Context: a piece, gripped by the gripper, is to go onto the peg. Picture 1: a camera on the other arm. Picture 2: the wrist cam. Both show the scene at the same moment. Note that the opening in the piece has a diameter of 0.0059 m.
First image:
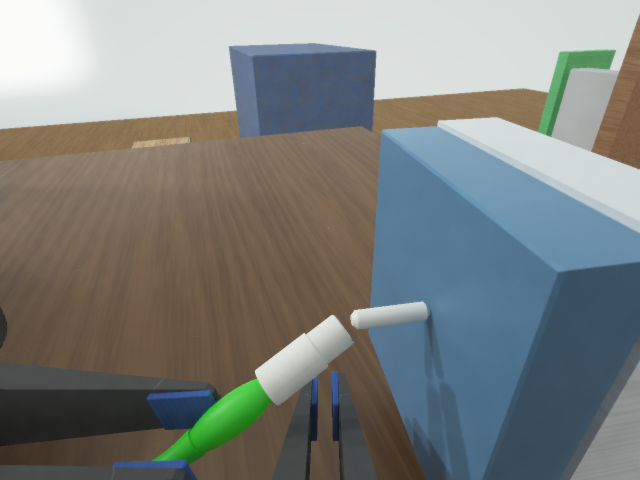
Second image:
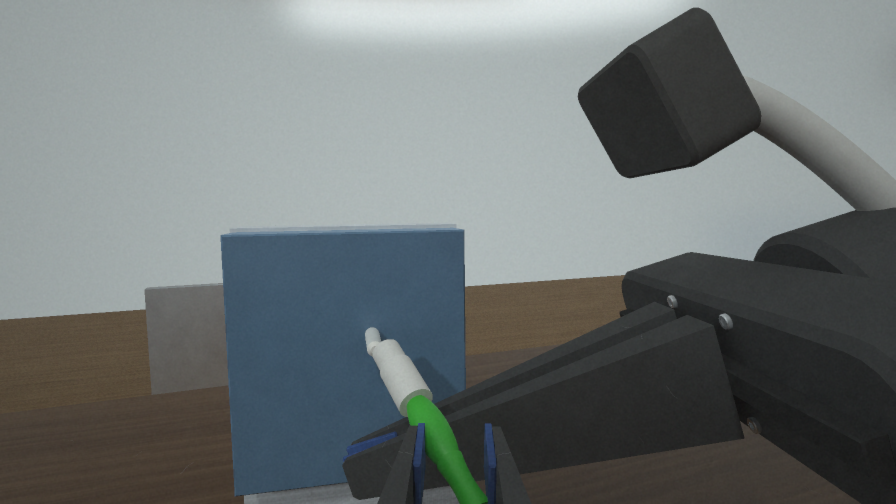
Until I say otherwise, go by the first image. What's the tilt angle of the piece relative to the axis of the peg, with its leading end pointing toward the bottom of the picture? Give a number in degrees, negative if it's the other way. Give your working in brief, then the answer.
Leading end at (343, 328)
50 mm back along its center line: (192, 445)
If it were straight, that would be at (159, 353)
The difference has a component of 98.9 px toward the bottom of the picture
At about 4.03 px/mm, that's 98.9 / 4.03 = 24.5 mm
Its rear end leans asin(24.5 / 50) = 29° that way, so its leading end points toward the top of the picture
Final answer: -29
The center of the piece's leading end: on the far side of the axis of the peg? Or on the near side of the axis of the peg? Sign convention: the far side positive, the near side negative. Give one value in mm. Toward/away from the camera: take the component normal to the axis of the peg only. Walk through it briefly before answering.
The first image: leading end at (343, 328), peg at (351, 320)
The second image: leading end at (385, 350), peg at (375, 350)
Let g be the gap along the axis, d the offset away from the first image's camera, and s the offset downward in the first image
s ≈ 1.9 mm
In the first image it looks 2.7 mm out along the axis: 0.98 g + 0.19 d = 2.7
In the second image it looks 3.5 mm across the axis (right is positive): -0.83 d + 0.56 s = 3.5
Solving: g = 3.3 mm, d = -2.9 mm
Final answer: -2.9
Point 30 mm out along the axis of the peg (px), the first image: (248, 333)
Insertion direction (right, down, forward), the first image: [0.99, -0.10, 0.13]
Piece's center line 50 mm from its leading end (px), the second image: (451, 465)
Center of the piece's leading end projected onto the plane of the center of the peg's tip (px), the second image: (384, 347)
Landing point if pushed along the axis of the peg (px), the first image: (354, 327)
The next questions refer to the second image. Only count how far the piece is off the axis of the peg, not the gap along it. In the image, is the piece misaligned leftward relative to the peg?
No
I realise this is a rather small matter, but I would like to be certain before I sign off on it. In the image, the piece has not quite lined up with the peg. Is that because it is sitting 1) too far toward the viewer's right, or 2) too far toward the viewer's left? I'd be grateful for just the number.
1
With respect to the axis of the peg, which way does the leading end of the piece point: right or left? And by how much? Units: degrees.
Left, 11 deg
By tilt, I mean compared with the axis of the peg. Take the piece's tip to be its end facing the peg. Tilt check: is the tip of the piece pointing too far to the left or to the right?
left
